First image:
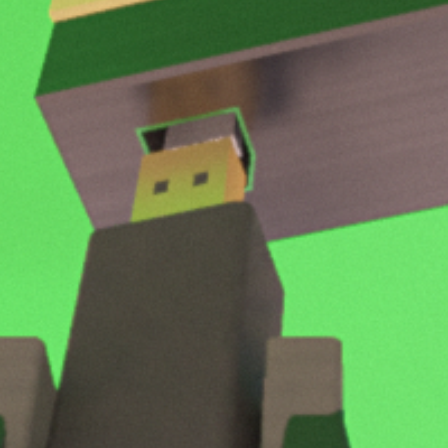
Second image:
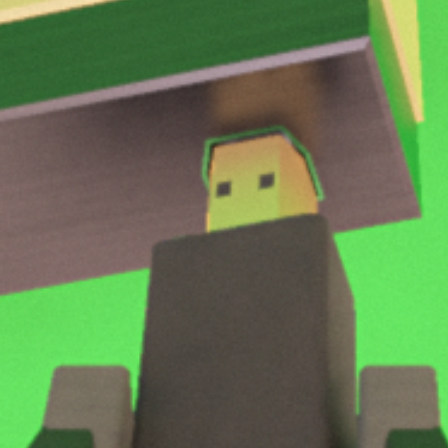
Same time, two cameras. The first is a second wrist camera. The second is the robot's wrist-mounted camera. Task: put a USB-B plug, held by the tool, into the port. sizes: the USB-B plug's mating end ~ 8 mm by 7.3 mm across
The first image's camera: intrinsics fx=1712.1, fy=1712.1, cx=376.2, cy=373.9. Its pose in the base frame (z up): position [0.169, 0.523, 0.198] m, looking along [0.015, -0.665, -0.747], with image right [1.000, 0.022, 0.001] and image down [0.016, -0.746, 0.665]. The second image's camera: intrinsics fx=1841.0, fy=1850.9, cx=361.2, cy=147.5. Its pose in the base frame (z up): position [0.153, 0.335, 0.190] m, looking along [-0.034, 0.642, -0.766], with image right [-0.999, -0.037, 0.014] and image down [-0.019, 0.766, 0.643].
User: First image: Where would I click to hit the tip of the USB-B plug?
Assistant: (199, 178)

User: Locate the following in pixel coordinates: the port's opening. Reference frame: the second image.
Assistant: (258, 171)

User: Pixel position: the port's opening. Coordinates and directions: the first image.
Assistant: (201, 158)

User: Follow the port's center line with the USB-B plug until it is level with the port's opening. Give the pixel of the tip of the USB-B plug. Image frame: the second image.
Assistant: (259, 160)

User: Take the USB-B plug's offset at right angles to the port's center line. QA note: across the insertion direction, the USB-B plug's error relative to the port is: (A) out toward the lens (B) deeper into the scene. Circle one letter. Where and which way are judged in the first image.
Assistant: B

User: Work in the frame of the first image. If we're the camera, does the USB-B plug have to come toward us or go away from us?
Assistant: toward us

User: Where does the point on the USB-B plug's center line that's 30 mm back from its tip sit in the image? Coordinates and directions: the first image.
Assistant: (168, 411)

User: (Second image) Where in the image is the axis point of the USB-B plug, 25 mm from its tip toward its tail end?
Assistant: (249, 396)

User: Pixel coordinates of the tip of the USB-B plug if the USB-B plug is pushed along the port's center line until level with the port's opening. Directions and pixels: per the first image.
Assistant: (201, 168)

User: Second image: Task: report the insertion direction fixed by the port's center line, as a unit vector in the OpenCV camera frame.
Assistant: [-0.01, -0.64, 0.77]

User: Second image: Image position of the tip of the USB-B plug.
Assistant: (259, 172)

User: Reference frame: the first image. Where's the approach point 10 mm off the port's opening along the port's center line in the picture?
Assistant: (192, 226)

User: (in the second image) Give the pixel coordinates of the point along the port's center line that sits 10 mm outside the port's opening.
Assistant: (254, 252)
